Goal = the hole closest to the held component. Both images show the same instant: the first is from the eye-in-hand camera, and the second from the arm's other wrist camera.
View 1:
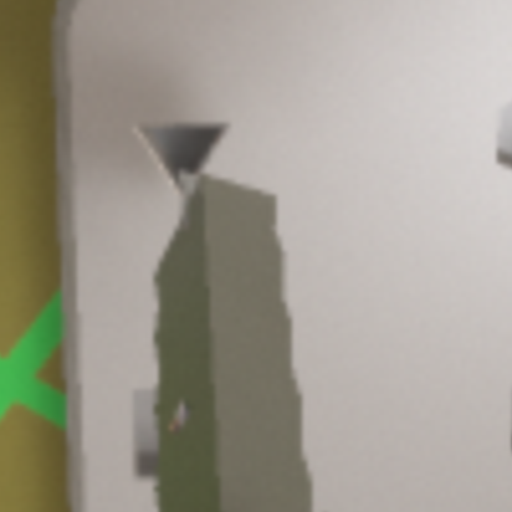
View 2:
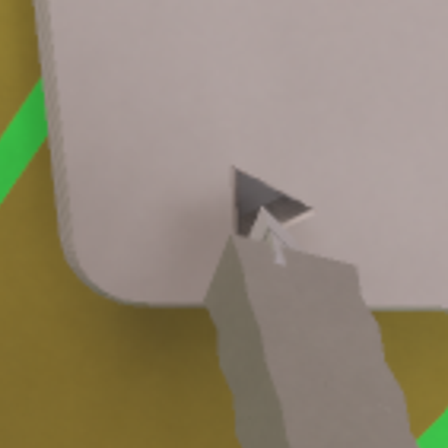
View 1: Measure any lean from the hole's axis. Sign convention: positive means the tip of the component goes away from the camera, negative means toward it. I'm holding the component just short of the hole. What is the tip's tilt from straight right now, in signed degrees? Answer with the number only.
-12
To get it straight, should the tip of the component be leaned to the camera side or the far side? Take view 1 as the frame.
Lean it 12° to the far side.
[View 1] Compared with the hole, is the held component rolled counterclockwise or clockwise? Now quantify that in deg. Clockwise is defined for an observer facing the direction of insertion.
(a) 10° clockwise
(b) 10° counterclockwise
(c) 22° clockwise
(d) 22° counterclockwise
c
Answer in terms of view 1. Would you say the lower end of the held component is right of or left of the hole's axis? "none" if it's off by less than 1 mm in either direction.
Right
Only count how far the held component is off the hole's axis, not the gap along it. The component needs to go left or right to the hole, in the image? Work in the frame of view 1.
Left
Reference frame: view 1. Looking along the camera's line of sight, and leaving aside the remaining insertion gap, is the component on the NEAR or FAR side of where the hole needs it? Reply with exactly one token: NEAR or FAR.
FAR
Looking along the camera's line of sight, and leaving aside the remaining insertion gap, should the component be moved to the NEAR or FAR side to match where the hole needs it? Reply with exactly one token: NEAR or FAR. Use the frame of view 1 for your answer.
NEAR
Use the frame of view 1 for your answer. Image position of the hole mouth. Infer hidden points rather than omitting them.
(182, 150)
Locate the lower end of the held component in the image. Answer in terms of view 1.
(211, 201)
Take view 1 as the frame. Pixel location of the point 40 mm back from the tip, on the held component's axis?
(229, 476)
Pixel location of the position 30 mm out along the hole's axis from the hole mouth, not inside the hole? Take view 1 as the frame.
(190, 264)
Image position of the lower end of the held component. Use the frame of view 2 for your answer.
(269, 247)
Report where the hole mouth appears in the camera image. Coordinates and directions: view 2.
(261, 210)
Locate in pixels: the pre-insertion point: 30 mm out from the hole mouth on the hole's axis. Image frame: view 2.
(244, 385)
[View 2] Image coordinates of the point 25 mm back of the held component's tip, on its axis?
(317, 404)
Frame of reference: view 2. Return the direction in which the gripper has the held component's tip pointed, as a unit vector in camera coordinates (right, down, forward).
[-0.20, -0.65, 0.74]
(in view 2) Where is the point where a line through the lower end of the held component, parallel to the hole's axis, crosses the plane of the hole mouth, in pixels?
(274, 188)
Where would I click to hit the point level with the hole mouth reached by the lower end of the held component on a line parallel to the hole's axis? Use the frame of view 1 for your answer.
(207, 162)
